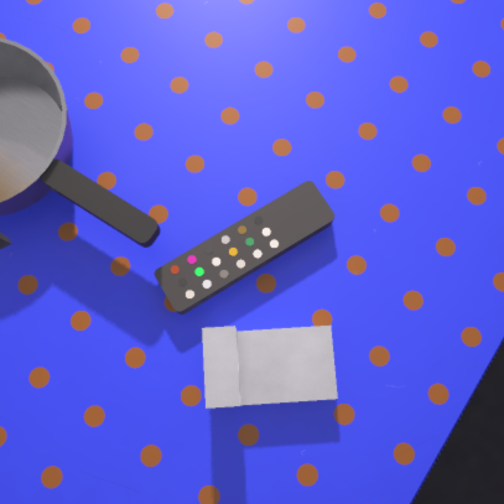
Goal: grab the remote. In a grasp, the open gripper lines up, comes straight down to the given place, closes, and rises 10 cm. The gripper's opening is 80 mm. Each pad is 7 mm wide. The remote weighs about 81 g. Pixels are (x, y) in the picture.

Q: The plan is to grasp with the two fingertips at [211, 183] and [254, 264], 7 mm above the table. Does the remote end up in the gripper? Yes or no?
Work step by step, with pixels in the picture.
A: Way in: a finger hits the remote at [257, 260].
Answer: No
